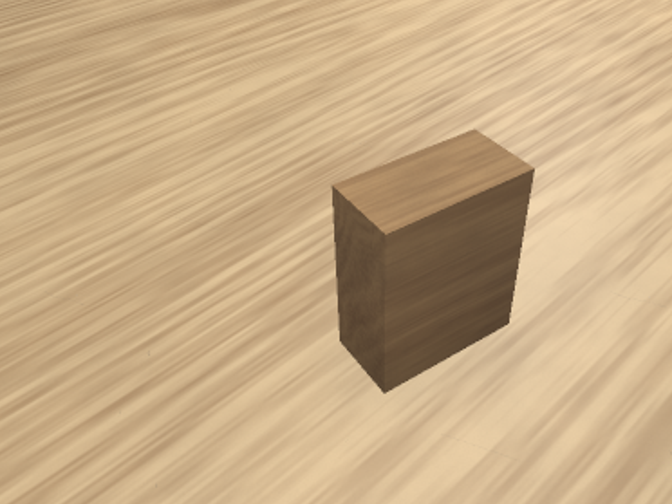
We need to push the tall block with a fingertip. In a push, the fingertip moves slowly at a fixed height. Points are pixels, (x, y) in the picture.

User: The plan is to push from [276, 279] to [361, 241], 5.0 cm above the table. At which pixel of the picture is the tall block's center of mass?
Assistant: [429, 261]

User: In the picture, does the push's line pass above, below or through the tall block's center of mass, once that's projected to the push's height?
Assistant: Above it

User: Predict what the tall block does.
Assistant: It slides, and turns clockwise by about 15° (seen from above).
